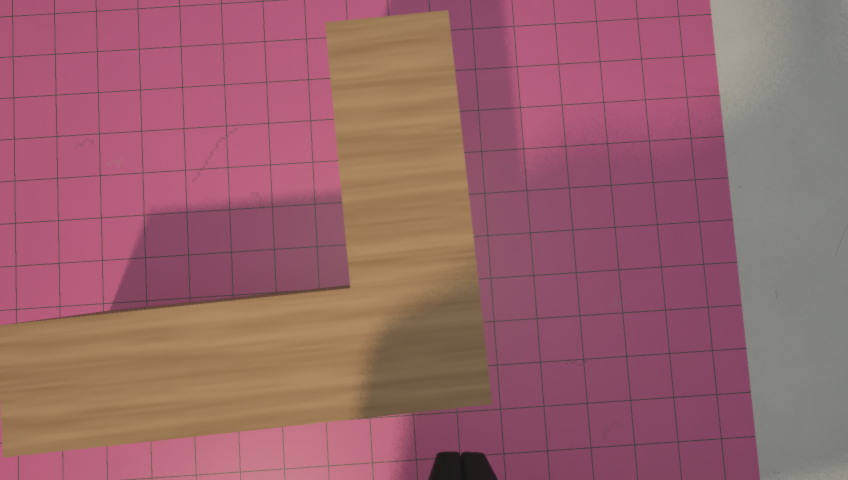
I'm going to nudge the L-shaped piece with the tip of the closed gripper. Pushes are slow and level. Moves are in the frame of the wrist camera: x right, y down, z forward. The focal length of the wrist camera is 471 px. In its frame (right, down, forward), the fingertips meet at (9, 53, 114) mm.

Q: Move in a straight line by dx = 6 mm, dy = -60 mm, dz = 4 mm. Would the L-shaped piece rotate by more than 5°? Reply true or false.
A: true

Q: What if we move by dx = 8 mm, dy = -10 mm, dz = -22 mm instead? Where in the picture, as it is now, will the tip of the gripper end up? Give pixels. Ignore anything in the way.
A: (510, 461)

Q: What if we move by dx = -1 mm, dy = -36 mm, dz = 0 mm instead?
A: (454, 310)
